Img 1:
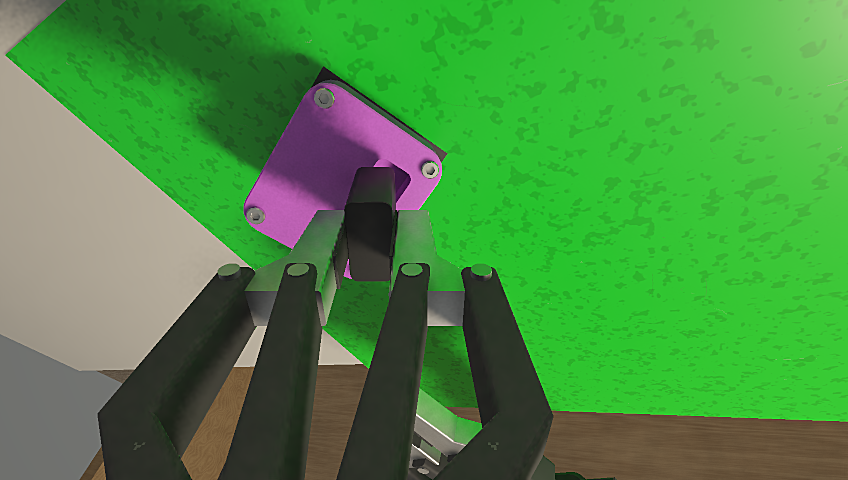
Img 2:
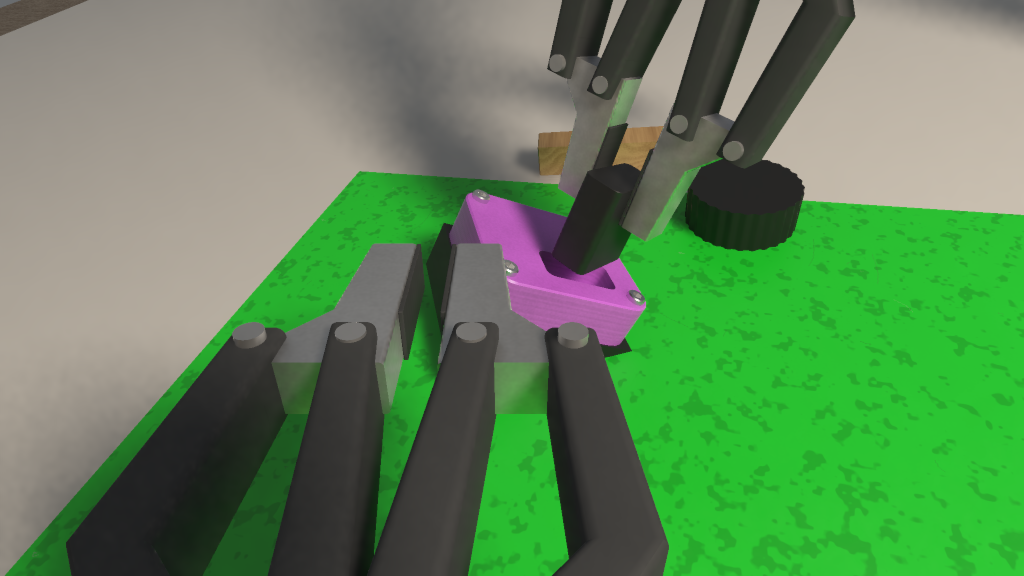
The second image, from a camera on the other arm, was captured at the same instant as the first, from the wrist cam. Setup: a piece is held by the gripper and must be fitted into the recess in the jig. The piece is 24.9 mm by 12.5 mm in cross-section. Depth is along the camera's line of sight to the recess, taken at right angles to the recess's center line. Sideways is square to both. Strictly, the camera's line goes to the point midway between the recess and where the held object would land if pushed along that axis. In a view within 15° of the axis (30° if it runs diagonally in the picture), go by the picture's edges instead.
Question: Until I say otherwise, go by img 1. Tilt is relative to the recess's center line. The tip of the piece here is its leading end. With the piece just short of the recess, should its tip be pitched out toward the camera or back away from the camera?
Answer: Back away from the camera

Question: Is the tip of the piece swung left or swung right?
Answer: It's swung right.

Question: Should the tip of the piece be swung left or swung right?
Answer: It should be swung left.

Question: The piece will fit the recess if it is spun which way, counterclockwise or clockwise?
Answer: clockwise

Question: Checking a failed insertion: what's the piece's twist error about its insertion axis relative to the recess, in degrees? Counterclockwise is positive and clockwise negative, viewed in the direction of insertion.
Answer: 35°
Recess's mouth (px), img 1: (376, 197)
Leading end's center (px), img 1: (376, 202)
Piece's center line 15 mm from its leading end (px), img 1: (373, 222)
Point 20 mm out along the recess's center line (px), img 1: (376, 218)
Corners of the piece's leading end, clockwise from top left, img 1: (355, 166), (394, 166), (396, 235), (360, 235)
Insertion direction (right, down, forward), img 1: [-0.10, -0.42, 0.90]
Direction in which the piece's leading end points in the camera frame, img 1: [-0.04, -0.48, 0.88]
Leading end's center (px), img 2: (585, 256)
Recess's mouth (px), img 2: (577, 270)
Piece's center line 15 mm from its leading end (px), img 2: (605, 215)
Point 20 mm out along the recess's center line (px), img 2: (608, 218)
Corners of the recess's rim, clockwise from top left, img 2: (536, 249), (603, 265), (618, 291), (548, 274)
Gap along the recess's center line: 5.6 mm
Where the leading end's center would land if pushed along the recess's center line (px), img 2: (577, 270)
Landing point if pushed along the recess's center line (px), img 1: (376, 197)
